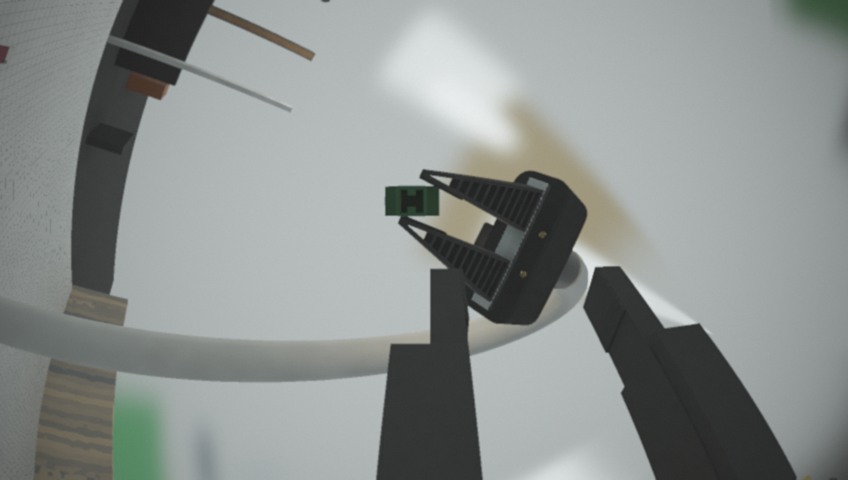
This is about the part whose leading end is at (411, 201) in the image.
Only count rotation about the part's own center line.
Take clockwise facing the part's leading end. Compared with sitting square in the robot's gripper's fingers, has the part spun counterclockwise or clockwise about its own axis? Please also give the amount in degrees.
counterclockwise, 25°

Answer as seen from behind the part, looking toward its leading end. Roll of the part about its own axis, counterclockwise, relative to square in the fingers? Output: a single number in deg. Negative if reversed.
-25

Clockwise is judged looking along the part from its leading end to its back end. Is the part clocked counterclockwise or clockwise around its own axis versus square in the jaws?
counterclockwise
